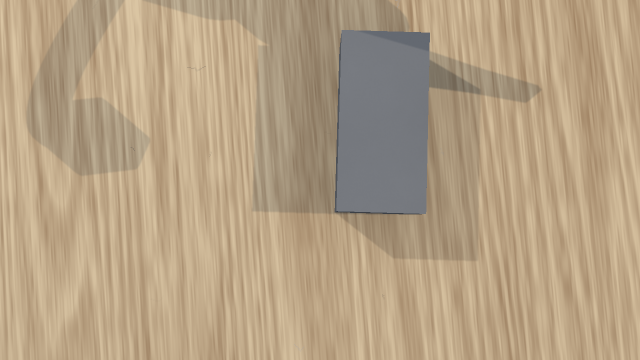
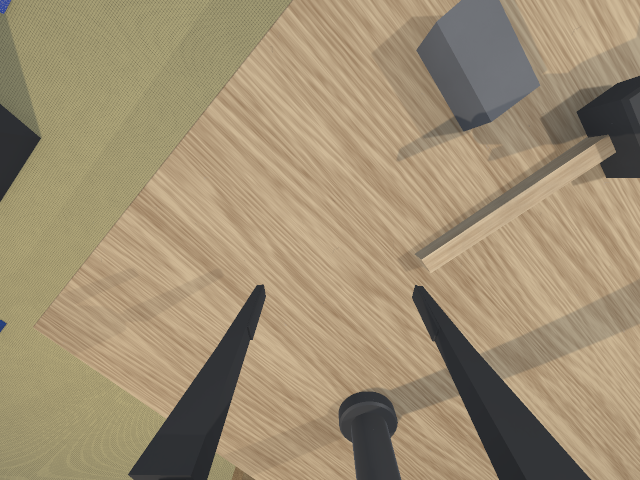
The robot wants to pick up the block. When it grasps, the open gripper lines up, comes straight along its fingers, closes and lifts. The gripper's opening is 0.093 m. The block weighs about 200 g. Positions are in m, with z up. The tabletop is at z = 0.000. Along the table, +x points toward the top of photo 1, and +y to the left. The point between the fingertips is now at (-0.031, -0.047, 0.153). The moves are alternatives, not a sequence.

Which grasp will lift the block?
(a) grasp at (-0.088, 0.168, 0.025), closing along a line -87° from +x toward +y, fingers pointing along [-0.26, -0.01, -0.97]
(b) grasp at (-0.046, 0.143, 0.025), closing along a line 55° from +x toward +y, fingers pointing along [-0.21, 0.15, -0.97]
(a)

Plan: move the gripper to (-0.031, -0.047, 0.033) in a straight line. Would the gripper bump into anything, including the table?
No.

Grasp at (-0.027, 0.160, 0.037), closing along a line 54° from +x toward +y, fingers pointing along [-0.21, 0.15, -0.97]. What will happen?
It slips out as the fingers close.

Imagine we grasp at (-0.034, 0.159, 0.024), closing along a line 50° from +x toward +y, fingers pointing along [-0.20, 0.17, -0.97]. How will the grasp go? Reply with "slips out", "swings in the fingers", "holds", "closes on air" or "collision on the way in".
slips out

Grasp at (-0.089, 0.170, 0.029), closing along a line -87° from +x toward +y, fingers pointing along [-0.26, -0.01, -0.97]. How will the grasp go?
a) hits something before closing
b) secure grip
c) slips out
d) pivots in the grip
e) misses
b

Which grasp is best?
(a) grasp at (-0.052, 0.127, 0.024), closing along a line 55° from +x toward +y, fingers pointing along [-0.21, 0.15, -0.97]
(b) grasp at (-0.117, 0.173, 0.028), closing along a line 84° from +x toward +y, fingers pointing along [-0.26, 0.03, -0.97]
(b)
